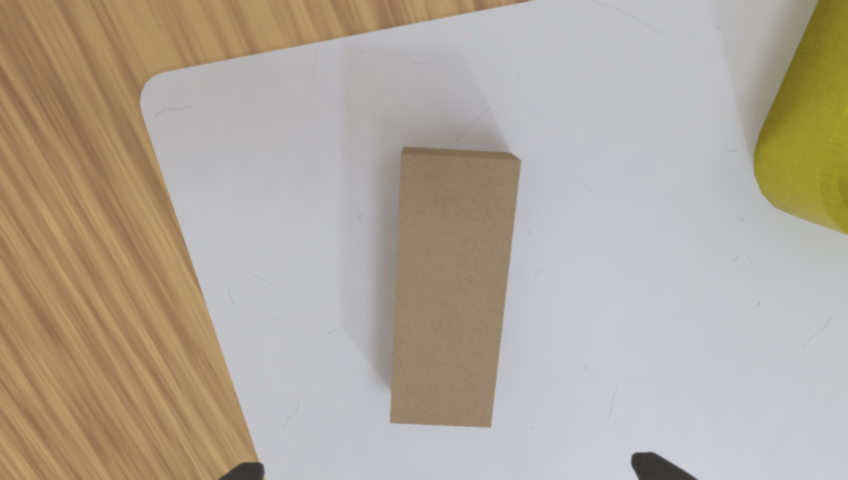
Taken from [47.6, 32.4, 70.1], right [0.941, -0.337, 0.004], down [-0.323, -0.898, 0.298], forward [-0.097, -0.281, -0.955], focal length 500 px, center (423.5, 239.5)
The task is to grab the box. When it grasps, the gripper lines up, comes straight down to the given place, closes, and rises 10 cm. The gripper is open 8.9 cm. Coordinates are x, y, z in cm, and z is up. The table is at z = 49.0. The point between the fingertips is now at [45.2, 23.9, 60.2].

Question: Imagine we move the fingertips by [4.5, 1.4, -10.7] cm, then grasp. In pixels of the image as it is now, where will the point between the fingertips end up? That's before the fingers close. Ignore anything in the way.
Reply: [523, 229]

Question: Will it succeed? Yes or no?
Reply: No
